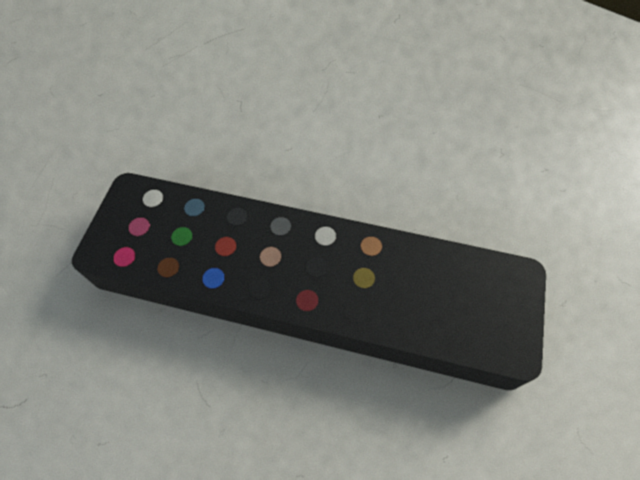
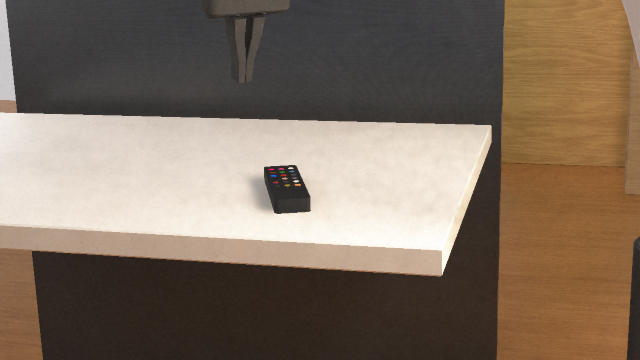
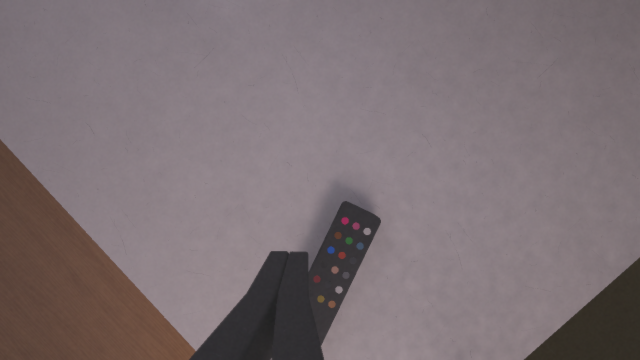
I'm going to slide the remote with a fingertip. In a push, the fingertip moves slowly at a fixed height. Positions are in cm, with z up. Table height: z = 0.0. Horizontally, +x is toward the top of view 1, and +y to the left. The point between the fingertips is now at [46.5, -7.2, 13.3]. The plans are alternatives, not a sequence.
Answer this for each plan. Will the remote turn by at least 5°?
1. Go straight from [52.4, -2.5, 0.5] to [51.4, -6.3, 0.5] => No.
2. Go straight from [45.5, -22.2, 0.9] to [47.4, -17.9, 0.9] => No.
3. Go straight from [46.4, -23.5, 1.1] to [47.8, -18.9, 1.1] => No.
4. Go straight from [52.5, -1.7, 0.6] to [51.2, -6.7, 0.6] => No.
